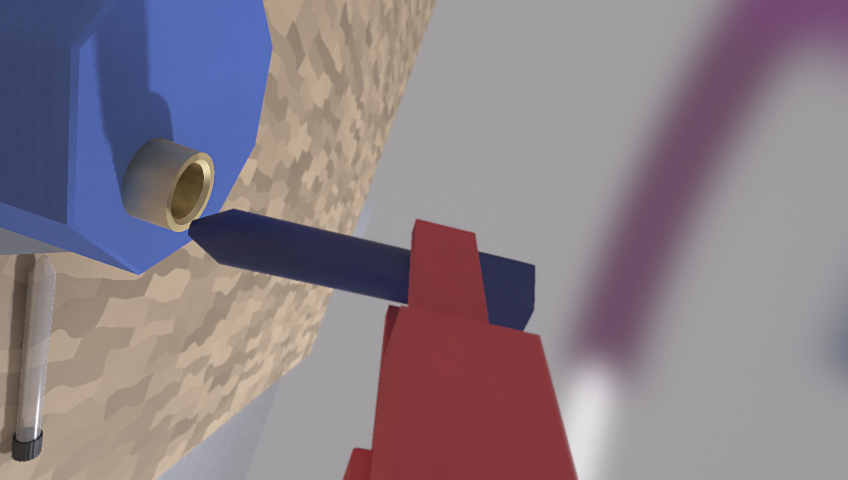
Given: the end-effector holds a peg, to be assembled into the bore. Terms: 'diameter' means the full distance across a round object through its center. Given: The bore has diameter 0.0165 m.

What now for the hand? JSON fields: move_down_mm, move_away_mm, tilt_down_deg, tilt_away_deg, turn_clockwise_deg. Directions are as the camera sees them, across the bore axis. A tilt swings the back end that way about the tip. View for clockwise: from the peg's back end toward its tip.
{"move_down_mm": -9.3, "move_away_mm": -1.5, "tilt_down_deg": 7, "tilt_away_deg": -7, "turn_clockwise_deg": 0}
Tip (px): [191, 228]
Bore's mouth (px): [191, 192]
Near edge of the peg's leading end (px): [188, 227]
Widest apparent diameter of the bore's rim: 59 px
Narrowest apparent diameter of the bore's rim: 28 px
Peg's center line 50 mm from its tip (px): [367, 267]
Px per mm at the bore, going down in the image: 3.6
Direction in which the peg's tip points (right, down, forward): [-0.96, -0.23, -0.15]
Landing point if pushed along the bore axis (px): [181, 224]
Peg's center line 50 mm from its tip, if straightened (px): [361, 287]
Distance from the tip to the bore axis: 0.9 cm
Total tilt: 10°
